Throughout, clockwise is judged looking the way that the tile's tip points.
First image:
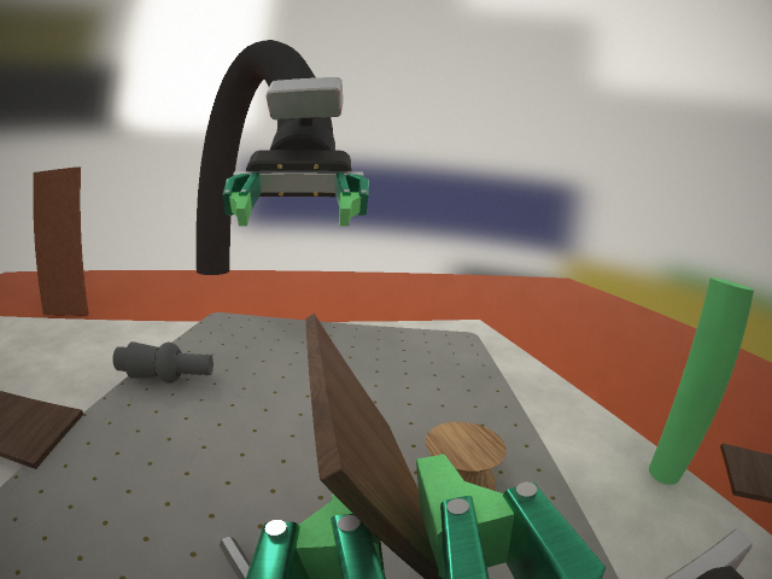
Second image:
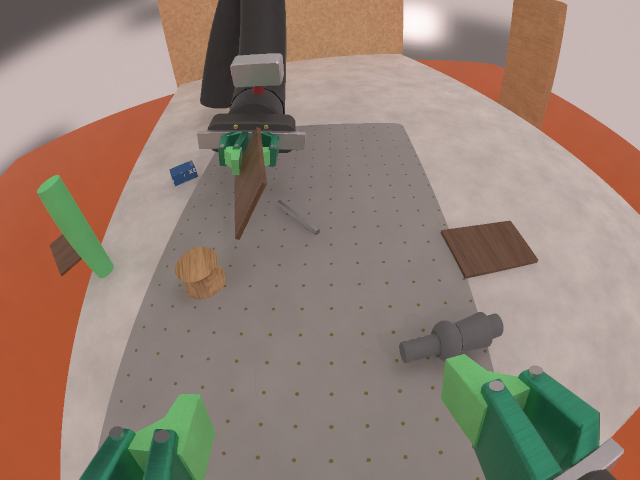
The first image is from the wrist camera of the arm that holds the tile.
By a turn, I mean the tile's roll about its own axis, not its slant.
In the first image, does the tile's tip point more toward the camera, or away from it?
Away

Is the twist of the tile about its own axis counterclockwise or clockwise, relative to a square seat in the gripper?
Counterclockwise
